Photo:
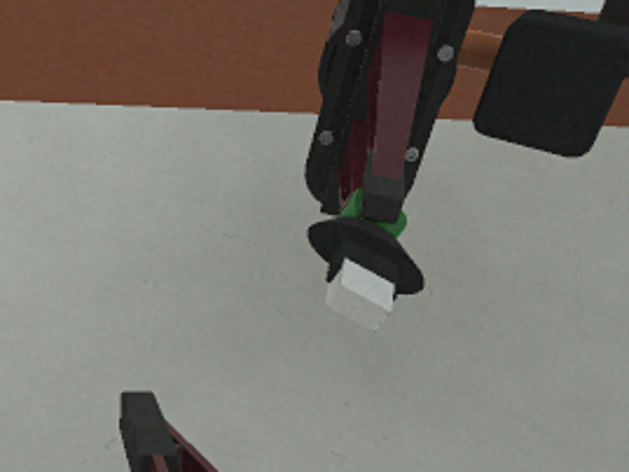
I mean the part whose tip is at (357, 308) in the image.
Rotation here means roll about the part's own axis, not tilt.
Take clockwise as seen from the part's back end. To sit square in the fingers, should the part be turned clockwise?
yes
